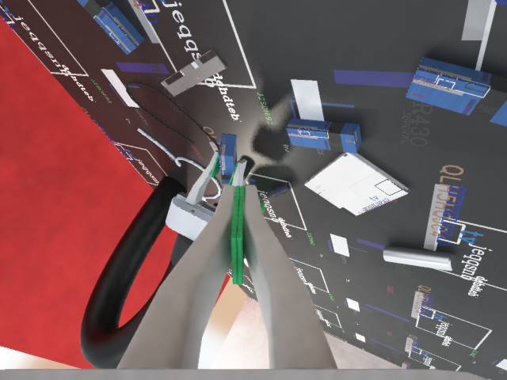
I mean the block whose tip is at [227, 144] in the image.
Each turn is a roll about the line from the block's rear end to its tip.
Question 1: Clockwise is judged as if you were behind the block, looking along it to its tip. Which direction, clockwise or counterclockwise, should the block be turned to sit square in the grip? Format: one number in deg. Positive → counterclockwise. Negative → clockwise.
22.3
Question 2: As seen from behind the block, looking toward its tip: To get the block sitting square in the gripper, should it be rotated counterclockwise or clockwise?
Counterclockwise
